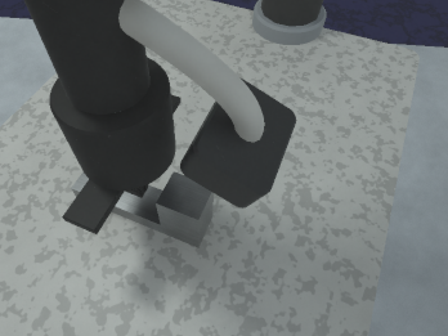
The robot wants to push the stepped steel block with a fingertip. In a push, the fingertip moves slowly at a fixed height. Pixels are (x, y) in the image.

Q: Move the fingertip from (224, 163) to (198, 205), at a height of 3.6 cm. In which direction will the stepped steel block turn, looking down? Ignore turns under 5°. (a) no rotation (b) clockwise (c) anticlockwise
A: b
